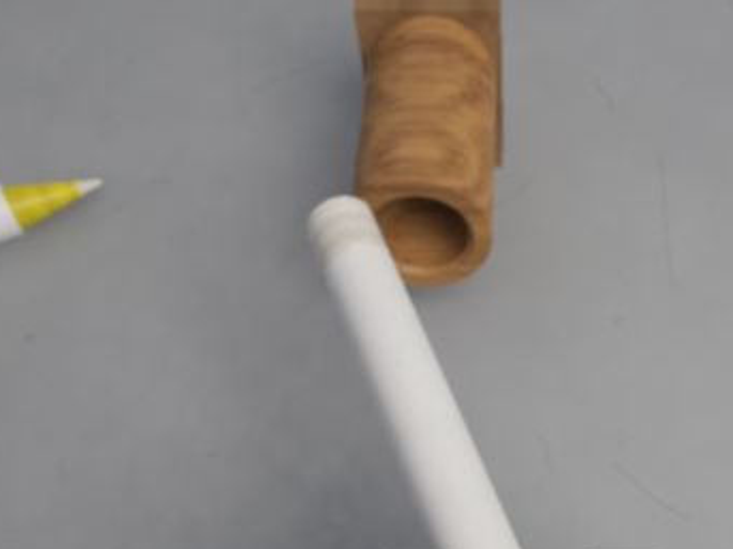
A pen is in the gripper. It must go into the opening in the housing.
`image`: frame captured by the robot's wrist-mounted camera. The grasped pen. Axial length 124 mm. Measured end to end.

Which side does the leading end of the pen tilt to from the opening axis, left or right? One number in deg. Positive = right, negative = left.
-22

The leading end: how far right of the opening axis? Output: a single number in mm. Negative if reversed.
-14.3

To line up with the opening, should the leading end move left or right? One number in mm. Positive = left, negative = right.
-14.3

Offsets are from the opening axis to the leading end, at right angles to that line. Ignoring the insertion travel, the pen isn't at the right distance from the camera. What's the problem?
It's too close to the camera.

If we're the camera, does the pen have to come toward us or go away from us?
away from us
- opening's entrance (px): (420, 237)
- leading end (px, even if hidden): (338, 219)
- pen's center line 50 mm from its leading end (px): (439, 462)
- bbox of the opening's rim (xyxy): [370, 200, 468, 271]
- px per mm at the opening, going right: 5.5
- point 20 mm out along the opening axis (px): (414, 322)
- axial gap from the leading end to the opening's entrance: 11.1 mm
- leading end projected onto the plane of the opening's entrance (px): (344, 171)
